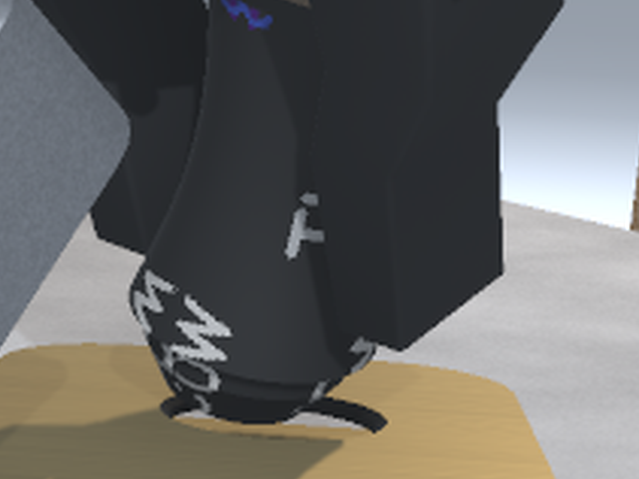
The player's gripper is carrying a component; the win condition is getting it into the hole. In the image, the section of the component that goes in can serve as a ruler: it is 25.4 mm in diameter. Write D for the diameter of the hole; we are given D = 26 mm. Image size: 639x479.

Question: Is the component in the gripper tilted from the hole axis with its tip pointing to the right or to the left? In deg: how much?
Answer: left, 9 degrees
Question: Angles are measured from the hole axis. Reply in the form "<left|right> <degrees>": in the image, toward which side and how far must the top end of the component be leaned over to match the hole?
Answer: left 9
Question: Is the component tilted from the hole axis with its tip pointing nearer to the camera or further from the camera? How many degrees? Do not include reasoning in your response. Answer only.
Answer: further, 17 degrees
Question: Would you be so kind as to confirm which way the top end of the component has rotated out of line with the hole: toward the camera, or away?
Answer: Toward
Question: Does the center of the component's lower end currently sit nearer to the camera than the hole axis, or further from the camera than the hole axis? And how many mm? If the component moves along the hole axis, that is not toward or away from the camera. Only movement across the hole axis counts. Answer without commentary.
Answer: further, 0.3 mm
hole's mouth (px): (272, 413)
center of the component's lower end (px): (235, 386)
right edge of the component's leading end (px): (305, 400)
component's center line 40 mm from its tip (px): (313, 81)
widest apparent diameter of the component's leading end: 144 px
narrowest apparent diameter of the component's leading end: 70 px
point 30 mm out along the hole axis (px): (294, 166)
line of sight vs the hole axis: 78 degrees
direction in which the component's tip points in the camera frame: [-0.16, 0.78, 0.61]
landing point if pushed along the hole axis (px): (233, 410)
